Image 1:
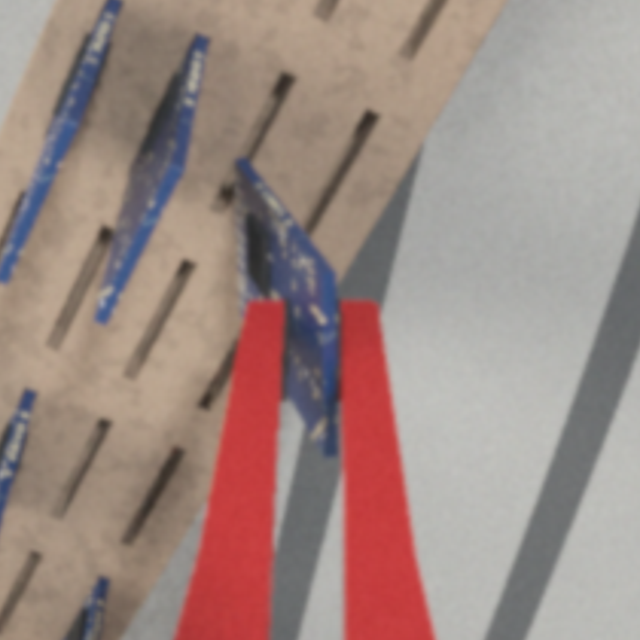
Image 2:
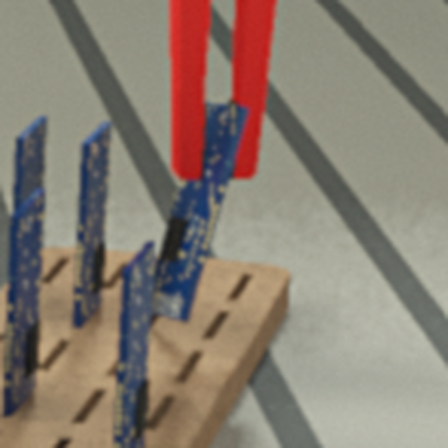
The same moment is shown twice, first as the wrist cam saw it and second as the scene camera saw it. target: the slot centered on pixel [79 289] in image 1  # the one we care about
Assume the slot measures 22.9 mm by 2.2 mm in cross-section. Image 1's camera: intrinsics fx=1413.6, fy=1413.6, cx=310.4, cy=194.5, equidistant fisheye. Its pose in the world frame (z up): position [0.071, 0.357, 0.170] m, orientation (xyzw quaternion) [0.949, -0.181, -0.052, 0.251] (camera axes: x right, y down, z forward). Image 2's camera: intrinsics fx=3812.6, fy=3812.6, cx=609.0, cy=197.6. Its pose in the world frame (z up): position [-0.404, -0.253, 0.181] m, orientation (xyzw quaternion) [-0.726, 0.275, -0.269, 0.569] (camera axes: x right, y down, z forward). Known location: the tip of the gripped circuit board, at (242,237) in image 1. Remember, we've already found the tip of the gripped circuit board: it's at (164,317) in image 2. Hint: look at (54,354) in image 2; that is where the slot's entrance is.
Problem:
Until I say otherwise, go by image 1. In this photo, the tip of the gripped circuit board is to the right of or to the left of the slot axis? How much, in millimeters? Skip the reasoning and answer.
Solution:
right, 21 mm
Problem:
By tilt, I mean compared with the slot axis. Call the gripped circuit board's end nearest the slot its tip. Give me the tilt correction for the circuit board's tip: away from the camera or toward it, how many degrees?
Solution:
Toward the camera, 13°
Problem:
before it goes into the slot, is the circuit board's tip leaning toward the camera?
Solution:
no
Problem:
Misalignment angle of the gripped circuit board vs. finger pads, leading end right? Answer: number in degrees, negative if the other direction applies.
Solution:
-17
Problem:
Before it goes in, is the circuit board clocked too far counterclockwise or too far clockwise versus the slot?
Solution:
counterclockwise
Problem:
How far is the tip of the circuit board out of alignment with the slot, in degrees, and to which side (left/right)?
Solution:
14 degrees, left
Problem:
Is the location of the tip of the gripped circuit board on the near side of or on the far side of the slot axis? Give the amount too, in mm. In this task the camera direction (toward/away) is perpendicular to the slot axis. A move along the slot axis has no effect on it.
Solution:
near side, 16 mm
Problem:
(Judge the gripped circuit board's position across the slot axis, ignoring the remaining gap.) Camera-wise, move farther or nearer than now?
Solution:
Farther
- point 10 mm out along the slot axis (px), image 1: (68,330)
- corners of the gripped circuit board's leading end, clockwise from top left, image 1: (233,157), (245,156), (251,312), (239,314)
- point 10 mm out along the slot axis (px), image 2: (57,300)
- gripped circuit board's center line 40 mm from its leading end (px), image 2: (225,106)
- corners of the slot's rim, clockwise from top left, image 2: (60,338), (73,339), (48,371), (35,370)
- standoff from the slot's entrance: 4 mm
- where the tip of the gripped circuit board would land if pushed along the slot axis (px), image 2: (163,335)
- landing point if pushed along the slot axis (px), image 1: (243,223)
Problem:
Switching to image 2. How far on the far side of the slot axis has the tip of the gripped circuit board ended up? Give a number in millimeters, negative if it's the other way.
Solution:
17
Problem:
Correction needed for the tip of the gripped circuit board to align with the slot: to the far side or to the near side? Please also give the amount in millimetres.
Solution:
near side, 17 mm
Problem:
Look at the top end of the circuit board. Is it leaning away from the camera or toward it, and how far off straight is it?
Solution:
Away from the camera, 14 degrees
